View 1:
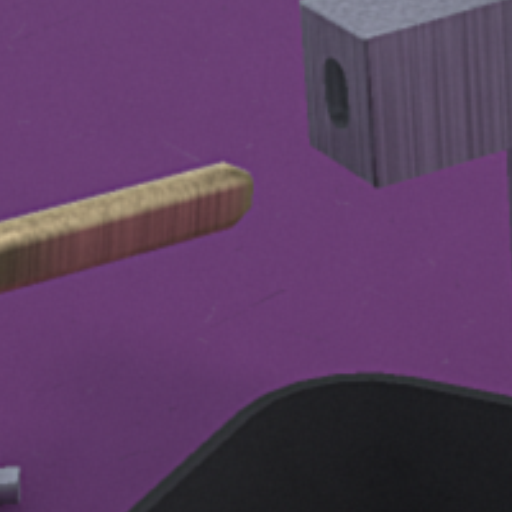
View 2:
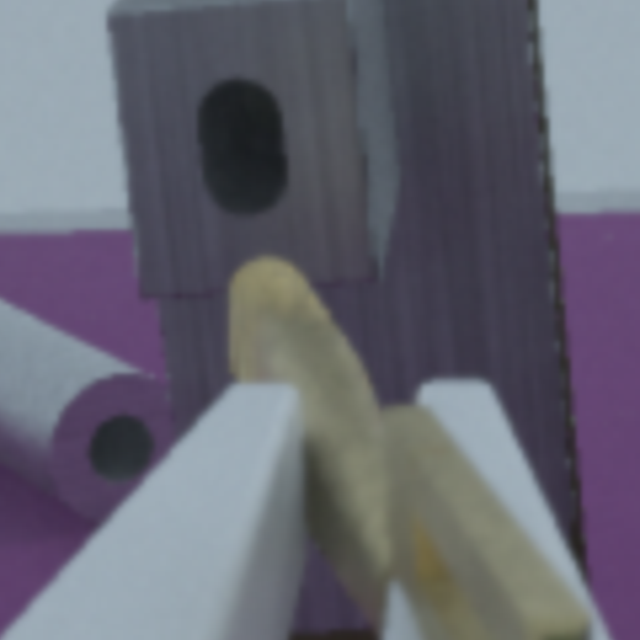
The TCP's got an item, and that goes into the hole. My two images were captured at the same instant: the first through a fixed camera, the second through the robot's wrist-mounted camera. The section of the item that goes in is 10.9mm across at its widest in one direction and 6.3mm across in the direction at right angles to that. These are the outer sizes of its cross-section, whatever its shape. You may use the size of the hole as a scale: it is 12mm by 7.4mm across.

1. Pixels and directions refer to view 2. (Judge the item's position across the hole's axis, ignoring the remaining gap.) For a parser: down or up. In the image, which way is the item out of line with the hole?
down
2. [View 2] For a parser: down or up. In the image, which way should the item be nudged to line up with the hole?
up
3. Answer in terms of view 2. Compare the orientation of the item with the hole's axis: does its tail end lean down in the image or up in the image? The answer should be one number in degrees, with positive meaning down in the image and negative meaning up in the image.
-7
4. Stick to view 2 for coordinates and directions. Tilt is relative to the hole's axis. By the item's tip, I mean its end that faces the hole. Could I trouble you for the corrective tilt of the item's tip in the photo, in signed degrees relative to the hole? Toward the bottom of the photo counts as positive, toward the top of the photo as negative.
-7°
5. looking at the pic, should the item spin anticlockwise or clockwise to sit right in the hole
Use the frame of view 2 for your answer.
anticlockwise
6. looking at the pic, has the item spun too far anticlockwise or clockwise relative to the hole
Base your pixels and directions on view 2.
clockwise
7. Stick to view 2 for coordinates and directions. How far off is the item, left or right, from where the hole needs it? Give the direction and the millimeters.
3.5 mm right
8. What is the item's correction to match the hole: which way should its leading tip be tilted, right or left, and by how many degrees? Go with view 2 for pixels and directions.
Right, 9 degrees
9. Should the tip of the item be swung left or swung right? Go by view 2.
It should be swung right.
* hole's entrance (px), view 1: (336,93)
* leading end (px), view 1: (245,190)
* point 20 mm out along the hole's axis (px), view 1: (226,126)
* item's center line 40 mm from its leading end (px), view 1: (36,248)
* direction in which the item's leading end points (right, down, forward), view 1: [0.76, -0.14, 0.63]
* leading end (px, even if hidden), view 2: (265,320)
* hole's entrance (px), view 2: (242,147)
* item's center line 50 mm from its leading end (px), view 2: (323,435)
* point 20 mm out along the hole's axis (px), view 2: (216,199)
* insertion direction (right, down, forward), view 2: [-0.03, -0.19, 0.98]
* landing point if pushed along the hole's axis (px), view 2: (286,262)
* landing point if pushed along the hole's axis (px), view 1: (349,159)
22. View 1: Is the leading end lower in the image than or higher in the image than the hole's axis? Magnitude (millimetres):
lower, 10.4 mm
